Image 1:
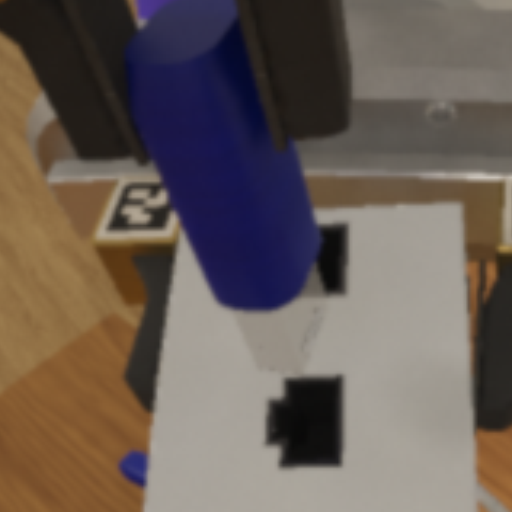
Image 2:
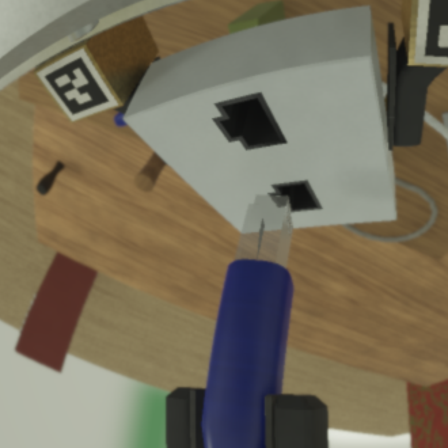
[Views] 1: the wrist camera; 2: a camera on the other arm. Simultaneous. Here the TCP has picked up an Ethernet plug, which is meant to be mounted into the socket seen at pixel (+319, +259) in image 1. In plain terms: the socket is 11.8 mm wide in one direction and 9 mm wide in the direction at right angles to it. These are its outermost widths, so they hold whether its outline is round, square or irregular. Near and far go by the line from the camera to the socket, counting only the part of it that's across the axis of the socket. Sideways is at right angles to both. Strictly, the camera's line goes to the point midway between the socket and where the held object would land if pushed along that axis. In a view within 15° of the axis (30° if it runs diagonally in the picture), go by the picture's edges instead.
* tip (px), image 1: (294, 338)
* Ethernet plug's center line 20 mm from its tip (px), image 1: (257, 238)
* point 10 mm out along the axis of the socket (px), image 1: (309, 221)
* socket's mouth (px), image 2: (252, 123)
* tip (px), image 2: (275, 211)
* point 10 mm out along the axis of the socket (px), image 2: (242, 168)
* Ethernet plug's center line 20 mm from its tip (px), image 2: (258, 300)
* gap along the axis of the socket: 8.1 mm
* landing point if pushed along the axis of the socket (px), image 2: (279, 178)
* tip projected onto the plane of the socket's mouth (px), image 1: (304, 365)
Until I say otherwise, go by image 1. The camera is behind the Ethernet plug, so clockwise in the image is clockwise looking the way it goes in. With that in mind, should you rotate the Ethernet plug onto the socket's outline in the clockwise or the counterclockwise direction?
Rotate it in the counterclockwise direction.
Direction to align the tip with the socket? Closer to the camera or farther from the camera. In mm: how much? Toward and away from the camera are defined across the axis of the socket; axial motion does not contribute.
17.2 mm farther
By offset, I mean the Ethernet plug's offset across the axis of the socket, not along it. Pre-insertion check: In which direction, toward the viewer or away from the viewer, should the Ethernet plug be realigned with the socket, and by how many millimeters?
Away from the viewer, 17.2 mm
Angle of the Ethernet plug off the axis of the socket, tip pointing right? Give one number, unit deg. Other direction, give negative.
0
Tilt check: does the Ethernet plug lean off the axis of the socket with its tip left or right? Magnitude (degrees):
0 deg
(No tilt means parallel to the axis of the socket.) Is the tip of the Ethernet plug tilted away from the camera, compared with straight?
No
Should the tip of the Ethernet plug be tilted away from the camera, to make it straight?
Yes
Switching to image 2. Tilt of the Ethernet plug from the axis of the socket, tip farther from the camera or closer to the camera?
farther
